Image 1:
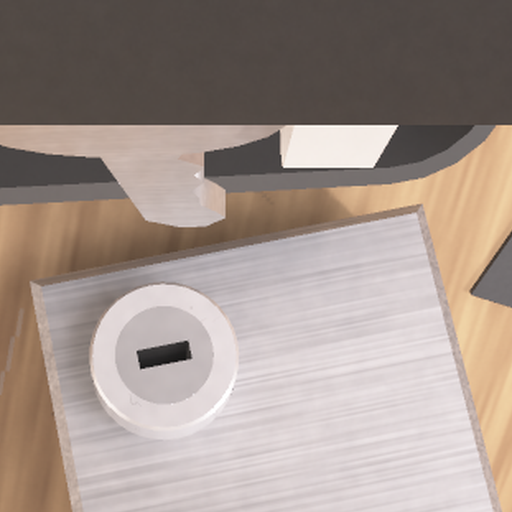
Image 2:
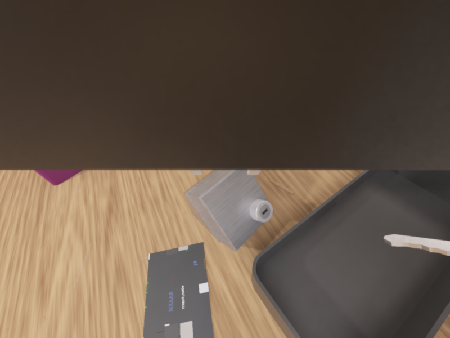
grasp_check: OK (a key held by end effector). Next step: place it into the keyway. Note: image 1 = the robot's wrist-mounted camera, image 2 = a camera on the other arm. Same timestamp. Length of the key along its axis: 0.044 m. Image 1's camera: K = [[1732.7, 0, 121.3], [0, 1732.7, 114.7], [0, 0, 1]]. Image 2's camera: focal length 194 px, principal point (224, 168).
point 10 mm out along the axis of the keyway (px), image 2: (273, 213)
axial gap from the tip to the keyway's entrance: 0.0874 m

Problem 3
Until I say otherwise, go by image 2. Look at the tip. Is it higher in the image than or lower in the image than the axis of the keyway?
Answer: higher

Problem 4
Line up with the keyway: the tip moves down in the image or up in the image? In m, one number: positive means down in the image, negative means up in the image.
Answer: 0.0021

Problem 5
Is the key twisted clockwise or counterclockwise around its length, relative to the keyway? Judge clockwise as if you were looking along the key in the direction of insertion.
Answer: clockwise

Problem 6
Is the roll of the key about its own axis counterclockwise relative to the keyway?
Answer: no
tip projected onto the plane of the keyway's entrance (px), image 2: (262, 208)
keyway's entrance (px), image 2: (265, 211)
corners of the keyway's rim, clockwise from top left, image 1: (136, 350), (188, 340), (192, 359), (140, 369)
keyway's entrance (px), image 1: (164, 354)
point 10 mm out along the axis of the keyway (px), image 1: (165, 340)
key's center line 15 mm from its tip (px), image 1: (166, 168)

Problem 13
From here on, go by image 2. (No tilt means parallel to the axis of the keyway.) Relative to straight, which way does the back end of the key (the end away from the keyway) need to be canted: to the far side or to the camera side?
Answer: Camera side

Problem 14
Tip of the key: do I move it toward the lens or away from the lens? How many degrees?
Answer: Away from the lens, 5°
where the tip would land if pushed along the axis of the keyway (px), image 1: (173, 384)
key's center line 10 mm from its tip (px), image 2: (413, 243)
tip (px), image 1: (192, 213)
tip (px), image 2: (384, 239)

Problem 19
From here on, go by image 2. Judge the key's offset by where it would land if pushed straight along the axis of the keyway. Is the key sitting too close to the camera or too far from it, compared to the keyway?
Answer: Too close

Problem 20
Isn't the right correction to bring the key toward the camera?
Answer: No

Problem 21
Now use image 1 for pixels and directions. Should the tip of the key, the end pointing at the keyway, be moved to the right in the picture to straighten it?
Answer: No

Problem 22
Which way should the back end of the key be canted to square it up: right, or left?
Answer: It should be canted right.

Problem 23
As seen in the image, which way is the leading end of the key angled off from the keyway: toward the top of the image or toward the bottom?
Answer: top

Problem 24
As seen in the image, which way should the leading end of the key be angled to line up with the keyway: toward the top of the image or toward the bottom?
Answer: bottom
